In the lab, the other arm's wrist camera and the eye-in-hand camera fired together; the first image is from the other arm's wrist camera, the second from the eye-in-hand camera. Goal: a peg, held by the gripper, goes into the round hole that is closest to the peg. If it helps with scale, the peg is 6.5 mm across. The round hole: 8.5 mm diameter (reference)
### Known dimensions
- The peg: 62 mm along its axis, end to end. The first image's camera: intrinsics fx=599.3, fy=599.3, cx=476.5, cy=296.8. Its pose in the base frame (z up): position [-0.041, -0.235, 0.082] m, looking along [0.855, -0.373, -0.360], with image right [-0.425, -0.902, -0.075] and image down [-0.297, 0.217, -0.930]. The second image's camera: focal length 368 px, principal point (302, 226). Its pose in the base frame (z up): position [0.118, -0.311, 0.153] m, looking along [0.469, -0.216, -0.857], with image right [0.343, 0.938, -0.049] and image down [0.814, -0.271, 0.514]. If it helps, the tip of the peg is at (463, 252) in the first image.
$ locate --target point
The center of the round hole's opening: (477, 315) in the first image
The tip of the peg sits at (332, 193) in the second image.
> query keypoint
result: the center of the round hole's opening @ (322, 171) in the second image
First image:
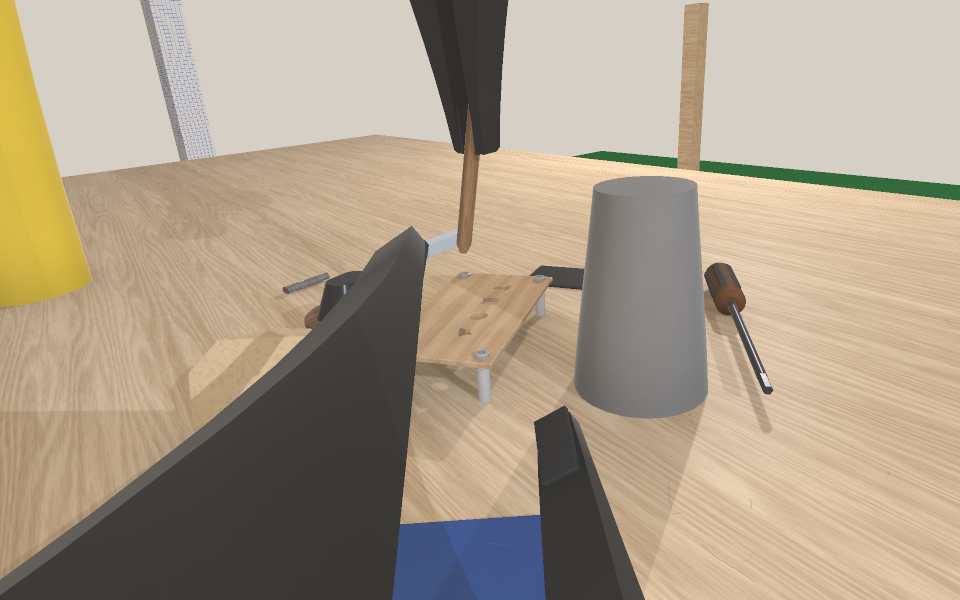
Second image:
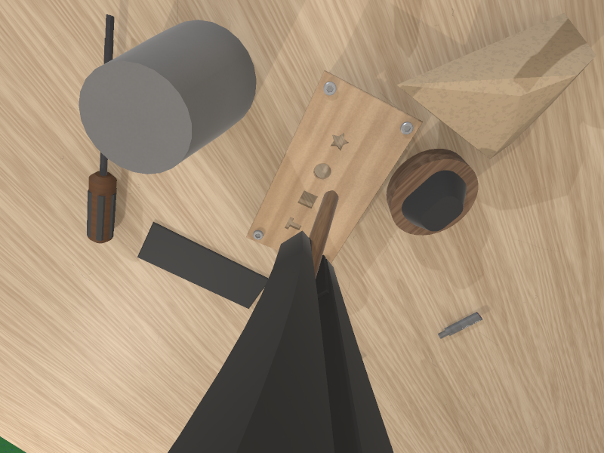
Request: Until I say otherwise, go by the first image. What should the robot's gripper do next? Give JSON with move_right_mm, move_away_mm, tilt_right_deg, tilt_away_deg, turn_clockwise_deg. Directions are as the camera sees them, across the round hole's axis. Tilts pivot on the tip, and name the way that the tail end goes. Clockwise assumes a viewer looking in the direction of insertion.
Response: {"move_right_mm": 4.0, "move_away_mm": 3.2, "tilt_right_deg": -10, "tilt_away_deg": -4, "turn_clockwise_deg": 0}
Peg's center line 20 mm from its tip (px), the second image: (324, 217)
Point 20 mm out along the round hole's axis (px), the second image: (322, 188)
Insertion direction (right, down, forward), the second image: [0.05, -0.51, 0.86]
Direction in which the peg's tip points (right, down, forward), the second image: [0.22, -0.55, 0.80]
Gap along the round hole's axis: 3.1 cm
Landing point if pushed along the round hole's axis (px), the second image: (331, 166)
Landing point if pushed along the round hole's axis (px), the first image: (468, 319)
